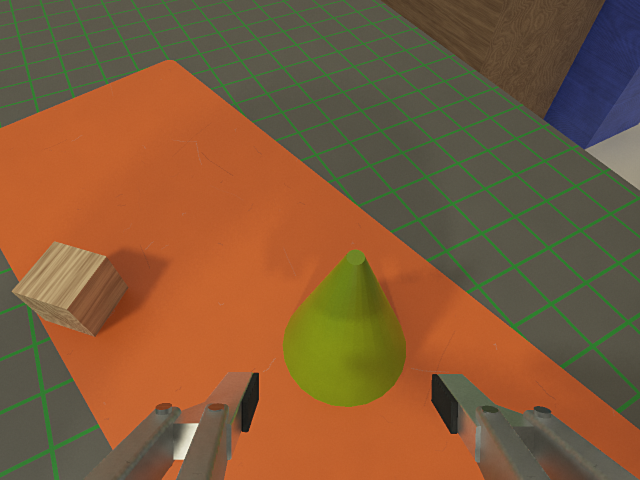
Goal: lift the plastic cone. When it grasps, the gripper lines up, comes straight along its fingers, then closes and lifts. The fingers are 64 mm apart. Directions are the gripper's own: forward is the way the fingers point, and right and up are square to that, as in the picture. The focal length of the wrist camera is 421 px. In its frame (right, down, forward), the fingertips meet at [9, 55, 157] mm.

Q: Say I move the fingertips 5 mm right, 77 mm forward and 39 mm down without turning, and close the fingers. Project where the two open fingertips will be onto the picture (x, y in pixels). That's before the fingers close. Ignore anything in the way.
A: [287, 398] and [401, 399]

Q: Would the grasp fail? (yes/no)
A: yes
